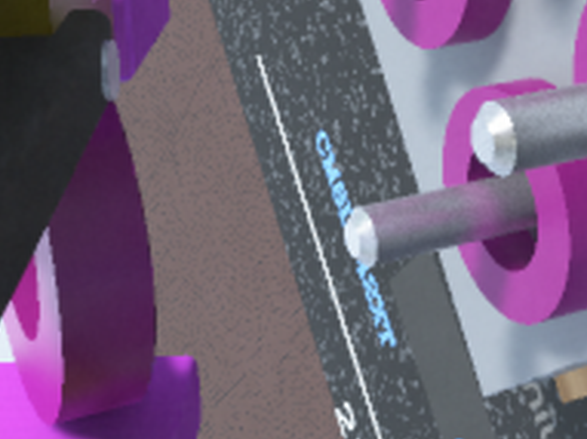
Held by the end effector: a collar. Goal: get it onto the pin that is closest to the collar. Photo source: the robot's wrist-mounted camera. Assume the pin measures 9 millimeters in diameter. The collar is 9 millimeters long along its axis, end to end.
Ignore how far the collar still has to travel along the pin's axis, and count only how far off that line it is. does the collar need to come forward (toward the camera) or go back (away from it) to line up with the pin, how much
back, 1.4 mm

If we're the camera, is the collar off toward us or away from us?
toward us

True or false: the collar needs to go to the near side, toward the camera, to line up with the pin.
False
